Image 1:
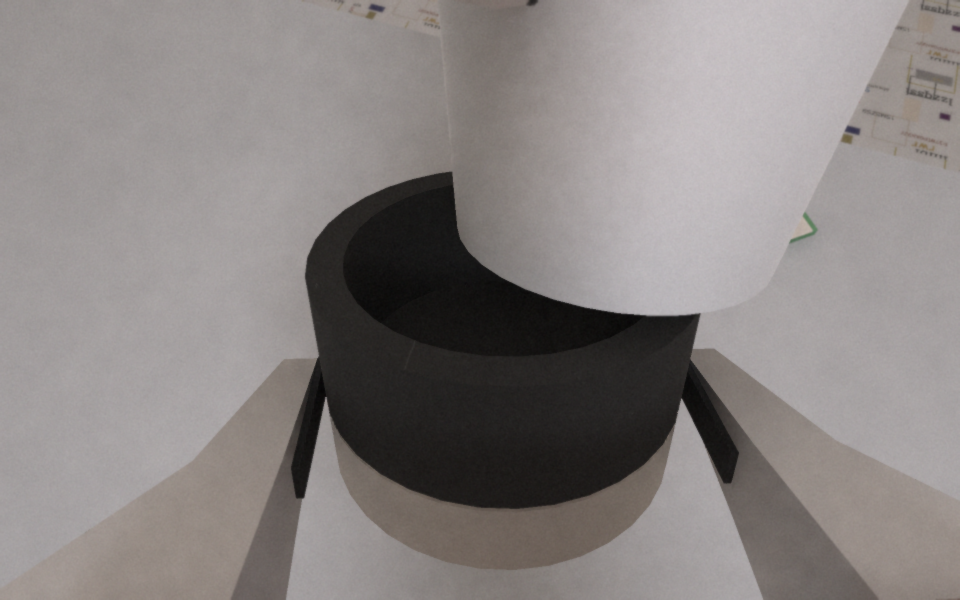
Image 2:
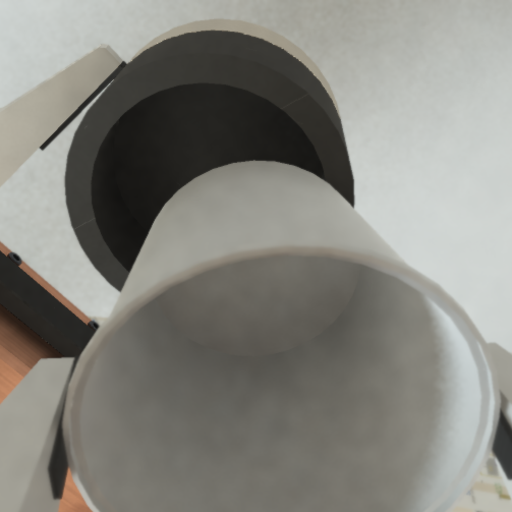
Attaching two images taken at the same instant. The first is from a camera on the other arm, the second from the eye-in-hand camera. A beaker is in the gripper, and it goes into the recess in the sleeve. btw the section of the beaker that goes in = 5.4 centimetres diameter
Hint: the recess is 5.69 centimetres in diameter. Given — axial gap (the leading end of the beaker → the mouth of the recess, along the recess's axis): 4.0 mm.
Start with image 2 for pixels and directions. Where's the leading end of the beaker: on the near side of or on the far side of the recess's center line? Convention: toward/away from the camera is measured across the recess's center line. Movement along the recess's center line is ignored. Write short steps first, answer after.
Image 2: leading end at (254, 266), recess at (208, 203)
Image 1: leading end at (612, 233), recess at (504, 252)
Let g be the gap along the axis, d the offset away from image 2's camera, and s the offset to the right in image 2
s ≈ 13.5 mm
In image 2 it looks 12.1 mm out along the axis: 0.4 g + 0.91 d - 0.09 s = 12.1
In image 1 it looks 3.7 mm out along the axis: 0.85 g - 0.37 d + 0.38 s = 3.7
Solving: g = 3.9 mm, d = 12.9 mm
=> Far side
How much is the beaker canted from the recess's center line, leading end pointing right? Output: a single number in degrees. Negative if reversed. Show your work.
Leading end at (254, 266)
50 mm back along its center line: (275, 392)
If it were straight, that would be at (244, 392)
The difference has a component of 30.2 px right
At about 5.4 px/mm, that's 30.2 / 5.4 = 5.6 mm
Its back end leans asin(5.6 / 50) = 6° that way, so its leading end points left
=> -6
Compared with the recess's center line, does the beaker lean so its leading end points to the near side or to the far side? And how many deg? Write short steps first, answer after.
Leading end at (254, 266)
50 mm back along its center line: (275, 392)
If it were straight, that would be at (244, 392)
The difference has a component of 4.2 px to the near side
At about 4.31 px/mm, that's 4.2 / 4.31 = 1.0 mm
Its back end leans asin(1.0 / 50) = 1° that way, so its leading end points to the far side
=> 1° to the far side
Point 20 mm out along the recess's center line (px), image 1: (506, 147)
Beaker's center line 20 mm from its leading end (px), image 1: (632, 119)
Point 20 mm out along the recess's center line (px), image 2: (199, 239)
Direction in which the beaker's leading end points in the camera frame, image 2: [-0.05, -0.51, 0.86]
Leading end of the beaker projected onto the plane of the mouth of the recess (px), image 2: (255, 259)
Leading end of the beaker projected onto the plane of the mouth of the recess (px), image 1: (609, 252)
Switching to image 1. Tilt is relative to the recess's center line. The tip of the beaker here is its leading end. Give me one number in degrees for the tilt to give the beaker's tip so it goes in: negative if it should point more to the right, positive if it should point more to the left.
-3°
